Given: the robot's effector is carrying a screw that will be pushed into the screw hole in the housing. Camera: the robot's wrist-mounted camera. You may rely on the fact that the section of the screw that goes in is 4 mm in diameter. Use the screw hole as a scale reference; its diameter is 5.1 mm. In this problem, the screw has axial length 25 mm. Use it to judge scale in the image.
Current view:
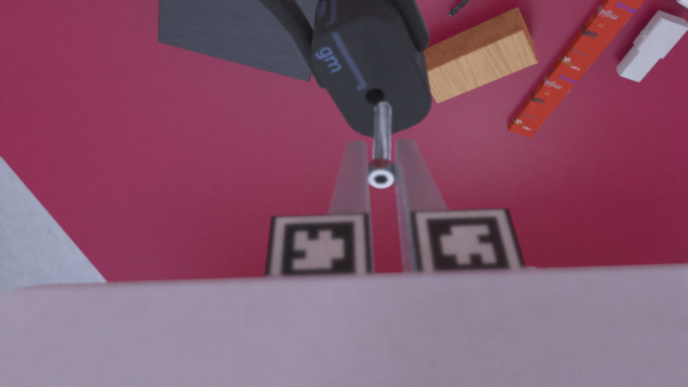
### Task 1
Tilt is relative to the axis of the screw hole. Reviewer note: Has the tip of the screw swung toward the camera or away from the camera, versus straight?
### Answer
The tip has swung 2° toward the camera.
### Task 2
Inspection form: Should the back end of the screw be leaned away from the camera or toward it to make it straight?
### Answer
The back end should be leaned 2° toward the camera.
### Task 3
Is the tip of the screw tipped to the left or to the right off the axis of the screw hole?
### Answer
right
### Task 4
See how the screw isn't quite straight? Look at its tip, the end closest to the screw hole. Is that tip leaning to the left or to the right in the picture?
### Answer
Right
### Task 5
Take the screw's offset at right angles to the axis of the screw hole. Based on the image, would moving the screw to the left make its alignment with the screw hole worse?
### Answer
No
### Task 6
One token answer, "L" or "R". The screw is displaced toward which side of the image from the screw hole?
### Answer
R
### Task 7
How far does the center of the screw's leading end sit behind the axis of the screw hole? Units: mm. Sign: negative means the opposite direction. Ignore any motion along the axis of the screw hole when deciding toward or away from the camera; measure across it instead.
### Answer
-0.1
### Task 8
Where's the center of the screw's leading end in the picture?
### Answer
(383, 107)
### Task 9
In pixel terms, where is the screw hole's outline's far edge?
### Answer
(375, 104)
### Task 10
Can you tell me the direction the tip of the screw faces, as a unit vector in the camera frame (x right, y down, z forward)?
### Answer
[0.07, -0.72, 0.69]
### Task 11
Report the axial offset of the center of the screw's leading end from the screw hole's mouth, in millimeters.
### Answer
5.1 mm
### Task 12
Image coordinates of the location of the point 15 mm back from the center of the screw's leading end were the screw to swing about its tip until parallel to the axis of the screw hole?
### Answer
(385, 147)
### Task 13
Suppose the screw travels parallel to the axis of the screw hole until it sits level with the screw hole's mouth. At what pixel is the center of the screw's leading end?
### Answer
(382, 95)
